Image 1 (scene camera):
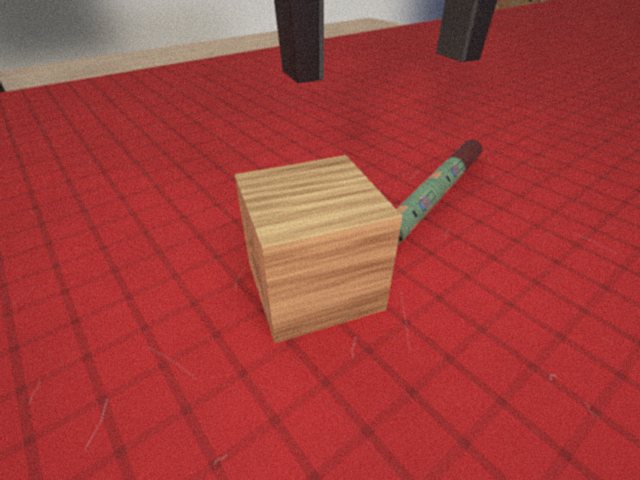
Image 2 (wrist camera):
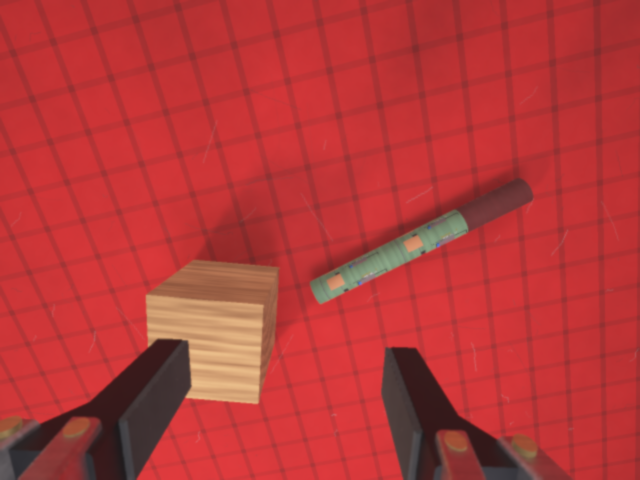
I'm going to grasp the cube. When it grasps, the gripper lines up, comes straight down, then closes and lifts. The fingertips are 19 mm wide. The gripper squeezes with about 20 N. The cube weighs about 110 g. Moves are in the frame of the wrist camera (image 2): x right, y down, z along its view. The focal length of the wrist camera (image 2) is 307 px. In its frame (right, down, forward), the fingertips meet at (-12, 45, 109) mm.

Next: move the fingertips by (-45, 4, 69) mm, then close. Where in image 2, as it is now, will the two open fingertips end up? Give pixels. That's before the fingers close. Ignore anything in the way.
(164, 322) and (281, 326)

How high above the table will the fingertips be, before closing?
32 mm

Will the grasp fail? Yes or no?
No
